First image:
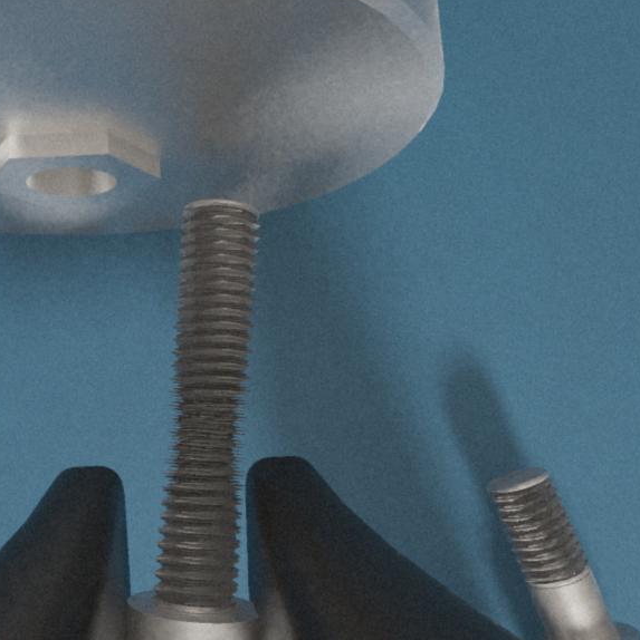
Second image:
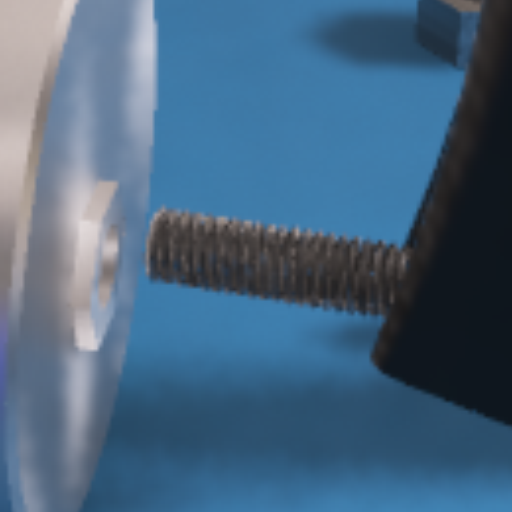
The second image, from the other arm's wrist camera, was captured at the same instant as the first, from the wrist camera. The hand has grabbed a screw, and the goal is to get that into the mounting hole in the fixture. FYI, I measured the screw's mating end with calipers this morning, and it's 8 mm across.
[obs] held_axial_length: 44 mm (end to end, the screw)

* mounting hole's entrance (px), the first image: (71, 182)
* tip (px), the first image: (221, 210)
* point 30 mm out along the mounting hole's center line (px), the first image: (80, 511)
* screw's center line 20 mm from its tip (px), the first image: (208, 410)
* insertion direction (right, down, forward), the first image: [-0.05, -0.99, 0.14]
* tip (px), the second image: (155, 243)
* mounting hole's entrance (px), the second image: (108, 266)
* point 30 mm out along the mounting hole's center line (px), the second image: (411, 305)
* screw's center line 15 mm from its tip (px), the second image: (295, 266)
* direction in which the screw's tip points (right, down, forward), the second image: [-0.93, -0.17, 0.32]
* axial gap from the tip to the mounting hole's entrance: 2.0 mm
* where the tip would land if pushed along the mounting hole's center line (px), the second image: (137, 241)
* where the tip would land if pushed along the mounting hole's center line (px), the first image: (220, 191)
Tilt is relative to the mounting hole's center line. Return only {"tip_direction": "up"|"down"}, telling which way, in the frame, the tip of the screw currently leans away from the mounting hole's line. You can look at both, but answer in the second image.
{"tip_direction": "up"}
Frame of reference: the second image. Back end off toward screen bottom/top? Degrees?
Toward screen bottom, 1.9°
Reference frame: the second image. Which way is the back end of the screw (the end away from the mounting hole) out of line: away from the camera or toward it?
Toward it
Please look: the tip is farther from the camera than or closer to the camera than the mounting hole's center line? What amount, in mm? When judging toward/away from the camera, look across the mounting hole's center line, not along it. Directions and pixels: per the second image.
14.9 mm farther
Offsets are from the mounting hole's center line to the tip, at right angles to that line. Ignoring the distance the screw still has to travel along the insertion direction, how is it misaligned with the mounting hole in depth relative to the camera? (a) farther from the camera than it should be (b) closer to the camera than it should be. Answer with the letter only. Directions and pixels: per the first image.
a
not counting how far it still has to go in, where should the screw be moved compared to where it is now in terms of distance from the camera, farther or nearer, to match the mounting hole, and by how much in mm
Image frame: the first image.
nearer, 4.6 mm
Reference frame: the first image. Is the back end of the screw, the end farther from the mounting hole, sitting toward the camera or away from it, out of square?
Toward the camera
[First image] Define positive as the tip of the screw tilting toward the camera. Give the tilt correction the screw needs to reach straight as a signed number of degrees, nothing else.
1.7
